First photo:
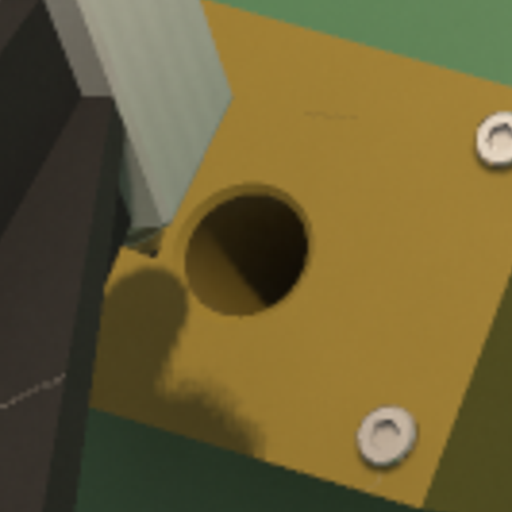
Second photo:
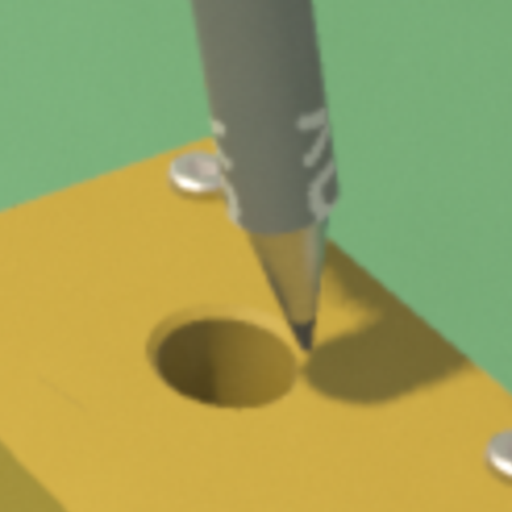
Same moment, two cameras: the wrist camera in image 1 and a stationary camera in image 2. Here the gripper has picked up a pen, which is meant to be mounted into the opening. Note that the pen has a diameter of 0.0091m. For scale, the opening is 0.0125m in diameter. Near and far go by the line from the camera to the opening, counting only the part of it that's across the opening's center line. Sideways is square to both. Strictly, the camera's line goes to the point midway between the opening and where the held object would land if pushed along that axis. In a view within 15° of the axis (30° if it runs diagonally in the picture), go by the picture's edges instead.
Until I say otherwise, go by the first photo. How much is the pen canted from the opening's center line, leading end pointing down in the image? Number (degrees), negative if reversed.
+13
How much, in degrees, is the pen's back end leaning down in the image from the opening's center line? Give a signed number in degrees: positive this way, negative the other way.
-13
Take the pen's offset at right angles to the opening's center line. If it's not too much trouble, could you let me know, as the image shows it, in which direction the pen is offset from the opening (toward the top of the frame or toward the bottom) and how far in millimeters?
Toward the bottom of the frame, 3.2 mm
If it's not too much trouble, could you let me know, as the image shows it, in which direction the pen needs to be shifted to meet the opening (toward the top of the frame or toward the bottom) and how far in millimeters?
Toward the top of the frame, 3.2 mm
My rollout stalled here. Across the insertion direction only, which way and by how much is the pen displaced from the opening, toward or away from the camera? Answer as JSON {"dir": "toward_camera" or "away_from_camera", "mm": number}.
{"dir": "away_from_camera", "mm": 6.4}
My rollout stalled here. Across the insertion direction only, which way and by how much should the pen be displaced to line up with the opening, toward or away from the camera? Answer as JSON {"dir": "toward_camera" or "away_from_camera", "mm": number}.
{"dir": "toward_camera", "mm": 6.4}
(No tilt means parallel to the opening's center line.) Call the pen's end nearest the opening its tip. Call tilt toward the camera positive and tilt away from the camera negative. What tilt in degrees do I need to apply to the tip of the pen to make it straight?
+9°
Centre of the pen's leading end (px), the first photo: (153, 253)
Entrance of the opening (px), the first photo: (242, 253)
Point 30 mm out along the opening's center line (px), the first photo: (110, 197)
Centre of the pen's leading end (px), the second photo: (306, 349)
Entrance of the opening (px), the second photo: (228, 355)
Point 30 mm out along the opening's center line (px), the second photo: (277, 58)
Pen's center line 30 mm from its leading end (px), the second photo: (258, 46)
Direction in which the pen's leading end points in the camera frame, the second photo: [0.24, 0.68, 0.70]
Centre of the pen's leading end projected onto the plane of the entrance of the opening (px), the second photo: (299, 388)
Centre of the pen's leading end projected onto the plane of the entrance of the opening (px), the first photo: (171, 260)
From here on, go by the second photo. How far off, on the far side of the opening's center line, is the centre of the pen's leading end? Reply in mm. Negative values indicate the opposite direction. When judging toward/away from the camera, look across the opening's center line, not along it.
-3.0
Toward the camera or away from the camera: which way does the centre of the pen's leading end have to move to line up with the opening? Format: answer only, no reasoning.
Away
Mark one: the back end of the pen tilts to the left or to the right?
left
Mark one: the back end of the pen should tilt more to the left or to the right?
right
